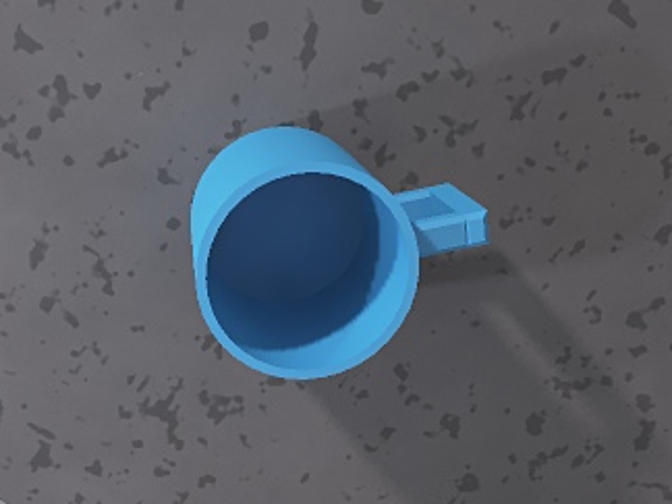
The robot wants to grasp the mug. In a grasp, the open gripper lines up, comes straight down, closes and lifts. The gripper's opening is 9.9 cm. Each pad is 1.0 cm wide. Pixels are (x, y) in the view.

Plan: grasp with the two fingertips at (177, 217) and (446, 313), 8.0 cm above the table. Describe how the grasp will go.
It's held firmly, and lifts cleanly.
